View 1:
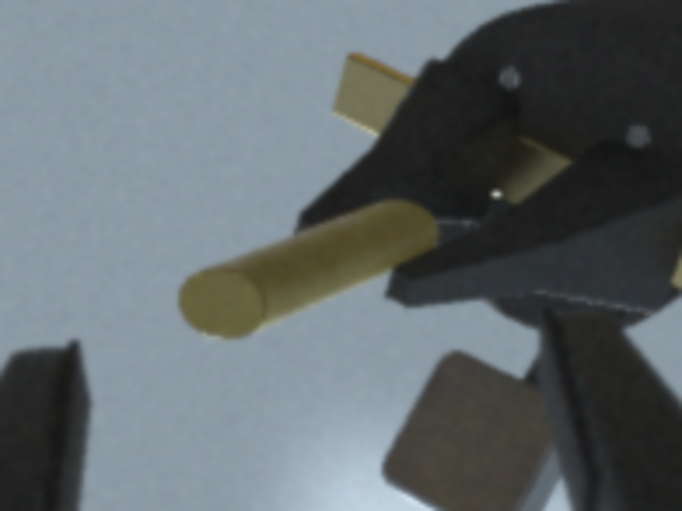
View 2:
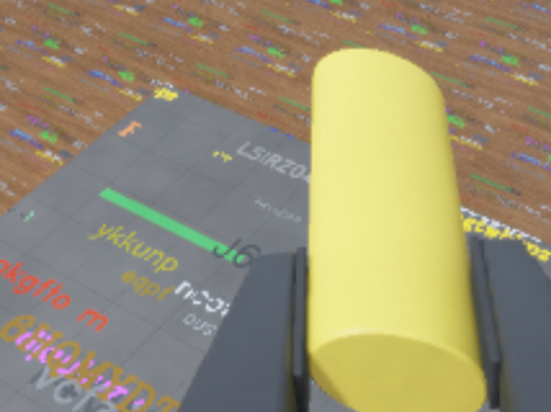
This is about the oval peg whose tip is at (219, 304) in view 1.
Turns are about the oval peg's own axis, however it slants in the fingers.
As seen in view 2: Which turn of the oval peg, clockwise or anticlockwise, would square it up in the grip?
anticlockwise
